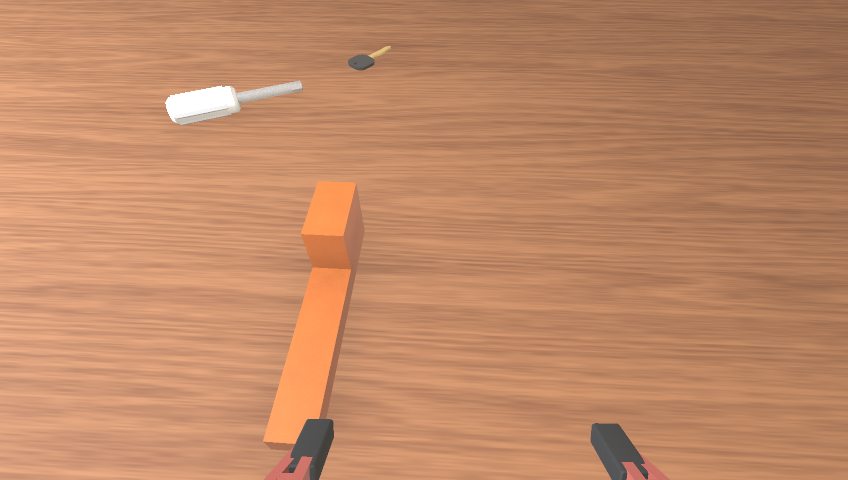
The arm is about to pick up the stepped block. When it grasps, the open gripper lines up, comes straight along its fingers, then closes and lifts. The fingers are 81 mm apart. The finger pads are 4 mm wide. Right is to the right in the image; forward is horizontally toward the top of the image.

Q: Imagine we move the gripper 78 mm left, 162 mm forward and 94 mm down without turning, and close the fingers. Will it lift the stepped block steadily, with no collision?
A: Yes

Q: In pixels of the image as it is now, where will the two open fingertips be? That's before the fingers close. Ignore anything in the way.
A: (277, 232) and (389, 233)

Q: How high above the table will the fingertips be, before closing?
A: 9 mm

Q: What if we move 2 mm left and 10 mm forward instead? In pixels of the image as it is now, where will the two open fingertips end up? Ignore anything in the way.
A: (332, 397) and (577, 400)

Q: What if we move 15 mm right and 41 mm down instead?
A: (390, 459) and (599, 463)

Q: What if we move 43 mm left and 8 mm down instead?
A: (210, 437) and (454, 441)

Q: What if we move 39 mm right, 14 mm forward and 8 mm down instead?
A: (455, 393) and (687, 396)

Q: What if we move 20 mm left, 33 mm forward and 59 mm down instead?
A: (323, 393) and (495, 396)

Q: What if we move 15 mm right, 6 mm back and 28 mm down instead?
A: (386, 468) and (613, 472)

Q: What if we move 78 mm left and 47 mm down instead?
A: (158, 463) and (359, 467)
